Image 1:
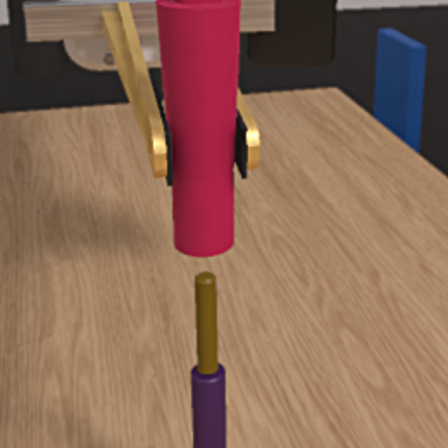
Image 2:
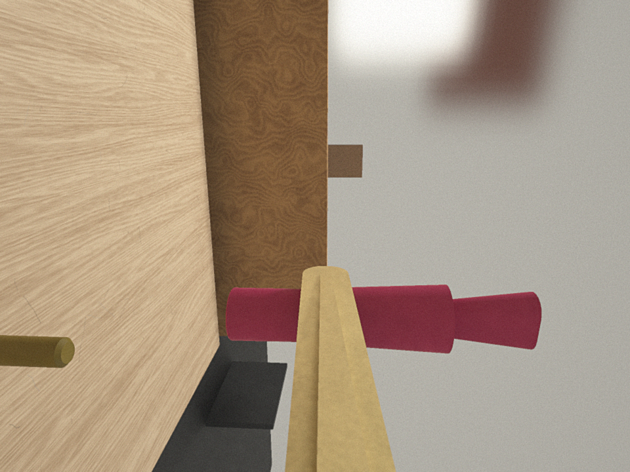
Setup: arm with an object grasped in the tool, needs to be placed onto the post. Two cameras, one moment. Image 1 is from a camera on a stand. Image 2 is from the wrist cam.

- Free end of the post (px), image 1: (205, 275)
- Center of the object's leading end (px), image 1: (204, 243)
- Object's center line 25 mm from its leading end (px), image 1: (202, 151)
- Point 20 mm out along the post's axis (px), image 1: (203, 216)
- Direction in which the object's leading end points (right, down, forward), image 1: [-0.02, 0.95, 0.33]
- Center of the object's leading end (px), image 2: (232, 313)
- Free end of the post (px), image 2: (68, 352)
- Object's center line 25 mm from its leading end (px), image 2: (316, 315)
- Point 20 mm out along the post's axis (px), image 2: (155, 355)
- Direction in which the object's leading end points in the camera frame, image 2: [-1.00, -0.01, 0.07]
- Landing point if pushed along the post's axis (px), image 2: (138, 311)
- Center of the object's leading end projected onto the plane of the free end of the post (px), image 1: (207, 338)

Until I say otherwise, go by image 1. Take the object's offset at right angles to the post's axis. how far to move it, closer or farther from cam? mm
farther, 33.0 mm

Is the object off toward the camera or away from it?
toward

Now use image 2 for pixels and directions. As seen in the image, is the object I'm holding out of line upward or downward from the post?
upward

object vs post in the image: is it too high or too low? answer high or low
high
